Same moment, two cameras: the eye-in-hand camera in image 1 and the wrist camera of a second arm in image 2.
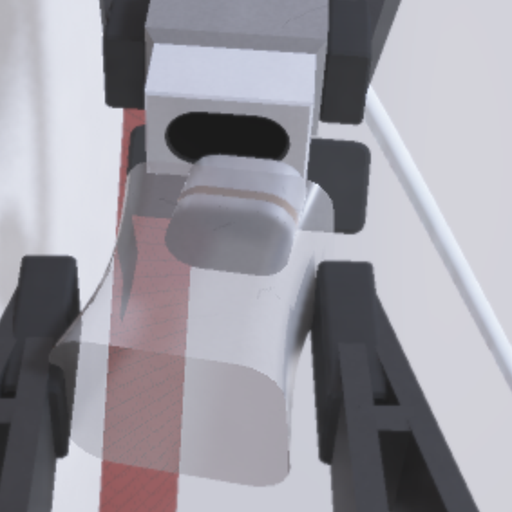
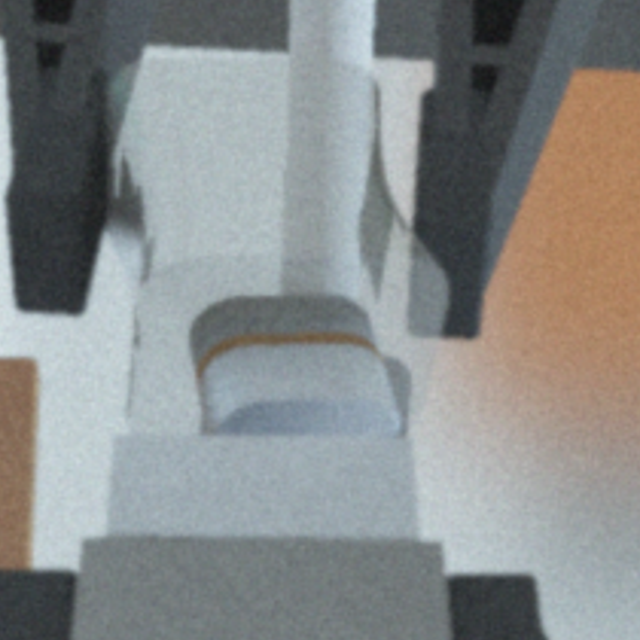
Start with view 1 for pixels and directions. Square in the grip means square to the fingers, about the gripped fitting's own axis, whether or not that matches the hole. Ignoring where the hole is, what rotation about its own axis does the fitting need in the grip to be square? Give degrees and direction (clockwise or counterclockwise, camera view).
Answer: 6.0° clockwise
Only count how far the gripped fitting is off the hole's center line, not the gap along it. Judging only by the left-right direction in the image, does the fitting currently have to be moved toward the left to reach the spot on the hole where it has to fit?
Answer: Yes
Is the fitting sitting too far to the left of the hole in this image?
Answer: No
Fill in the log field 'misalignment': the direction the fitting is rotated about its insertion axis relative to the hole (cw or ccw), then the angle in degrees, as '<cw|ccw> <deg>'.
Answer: ccw 6.0
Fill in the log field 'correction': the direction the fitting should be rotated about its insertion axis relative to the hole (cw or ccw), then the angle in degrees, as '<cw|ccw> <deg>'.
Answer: cw 6.0
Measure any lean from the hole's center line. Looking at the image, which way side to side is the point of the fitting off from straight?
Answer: Right
